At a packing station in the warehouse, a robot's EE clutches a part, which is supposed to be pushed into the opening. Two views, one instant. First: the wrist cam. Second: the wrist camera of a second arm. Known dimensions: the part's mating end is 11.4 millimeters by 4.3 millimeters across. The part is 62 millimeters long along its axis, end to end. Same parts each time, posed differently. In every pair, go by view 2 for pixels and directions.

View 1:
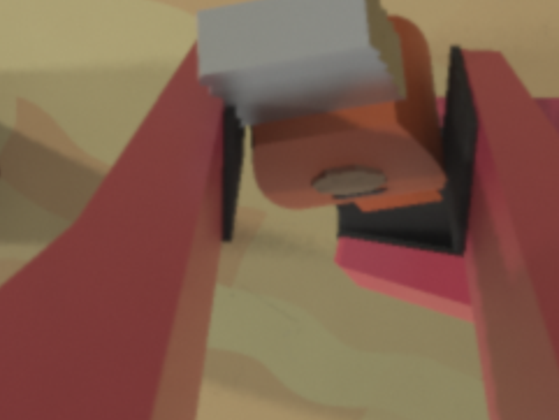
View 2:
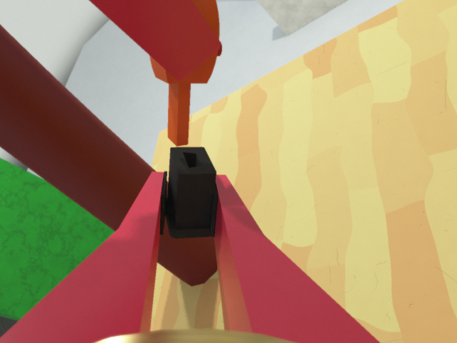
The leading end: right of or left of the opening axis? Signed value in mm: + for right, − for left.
-5.4
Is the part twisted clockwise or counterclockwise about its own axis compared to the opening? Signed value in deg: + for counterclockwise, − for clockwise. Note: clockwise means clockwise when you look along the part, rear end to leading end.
7
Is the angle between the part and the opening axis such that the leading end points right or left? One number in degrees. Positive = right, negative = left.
2
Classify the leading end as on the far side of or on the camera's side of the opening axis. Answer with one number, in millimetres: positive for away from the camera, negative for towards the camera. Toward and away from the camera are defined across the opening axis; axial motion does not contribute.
-1.1
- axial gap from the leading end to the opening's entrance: 7.0 mm

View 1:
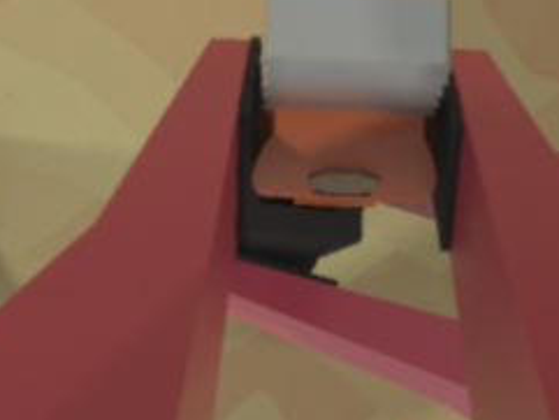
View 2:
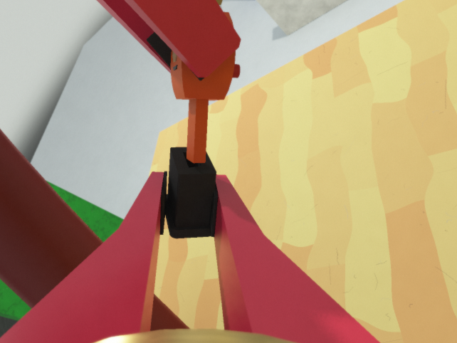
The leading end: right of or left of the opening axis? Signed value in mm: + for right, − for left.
1.3
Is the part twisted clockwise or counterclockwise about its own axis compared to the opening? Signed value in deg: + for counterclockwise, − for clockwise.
0
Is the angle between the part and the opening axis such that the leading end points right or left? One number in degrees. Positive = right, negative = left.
3
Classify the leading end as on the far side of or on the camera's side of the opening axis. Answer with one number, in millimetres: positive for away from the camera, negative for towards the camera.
-4.6
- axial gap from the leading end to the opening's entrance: 1.9 mm
